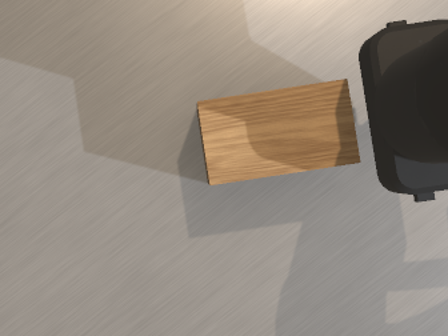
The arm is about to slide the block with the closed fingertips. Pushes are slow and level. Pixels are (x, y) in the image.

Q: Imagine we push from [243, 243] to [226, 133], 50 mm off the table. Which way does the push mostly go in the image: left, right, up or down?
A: up

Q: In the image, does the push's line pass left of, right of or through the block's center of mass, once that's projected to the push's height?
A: Left of it

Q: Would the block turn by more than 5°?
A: Yes
